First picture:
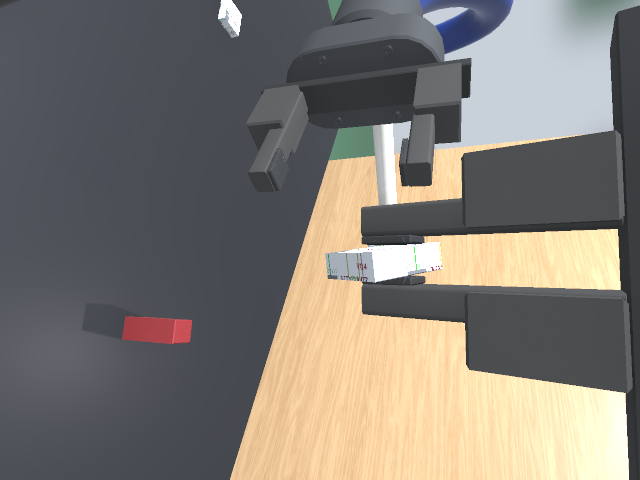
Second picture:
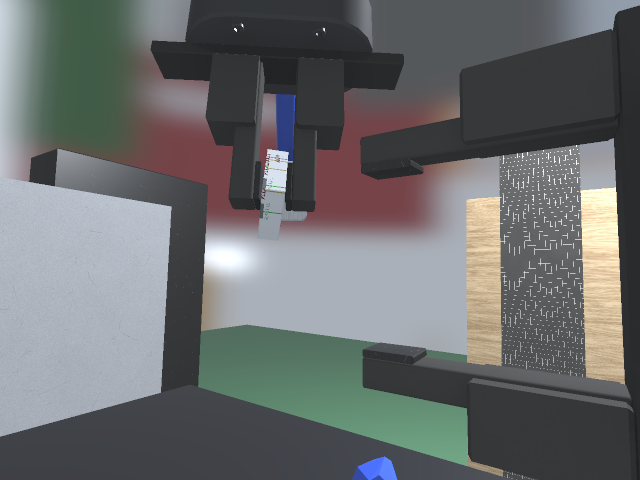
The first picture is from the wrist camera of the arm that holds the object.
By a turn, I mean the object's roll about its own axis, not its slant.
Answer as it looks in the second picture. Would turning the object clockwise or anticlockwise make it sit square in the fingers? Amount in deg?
7 degrees anticlockwise
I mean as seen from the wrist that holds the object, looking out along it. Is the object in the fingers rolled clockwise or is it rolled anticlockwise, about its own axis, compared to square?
Anticlockwise
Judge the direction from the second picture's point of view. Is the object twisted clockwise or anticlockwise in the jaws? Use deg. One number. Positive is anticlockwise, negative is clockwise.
-7
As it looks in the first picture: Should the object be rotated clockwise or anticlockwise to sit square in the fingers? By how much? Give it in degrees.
7 degrees clockwise
